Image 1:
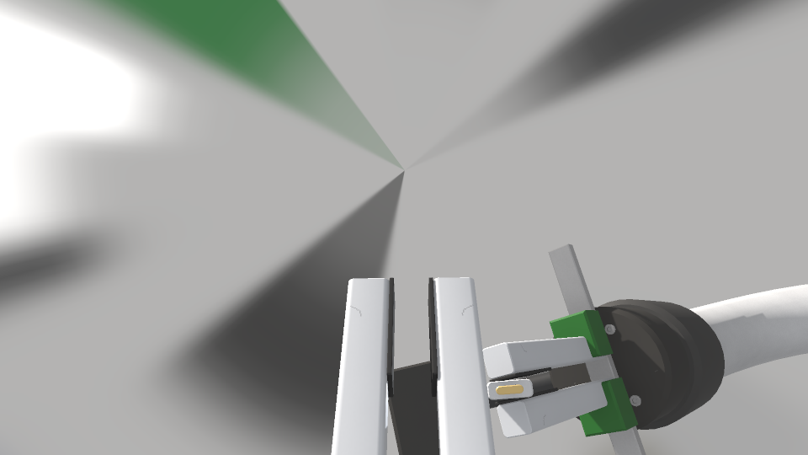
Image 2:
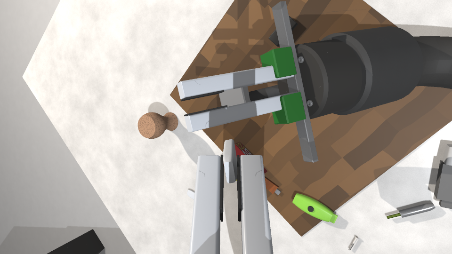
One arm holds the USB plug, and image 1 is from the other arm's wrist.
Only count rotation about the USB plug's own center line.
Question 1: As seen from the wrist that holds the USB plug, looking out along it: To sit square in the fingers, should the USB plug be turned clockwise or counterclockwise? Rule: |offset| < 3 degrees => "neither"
clockwise

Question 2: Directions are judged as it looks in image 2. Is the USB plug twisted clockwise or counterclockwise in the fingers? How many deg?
counterclockwise, 8 degrees

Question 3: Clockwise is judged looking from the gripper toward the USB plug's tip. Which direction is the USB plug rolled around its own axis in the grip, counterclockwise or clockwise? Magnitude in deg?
counterclockwise, 8 degrees
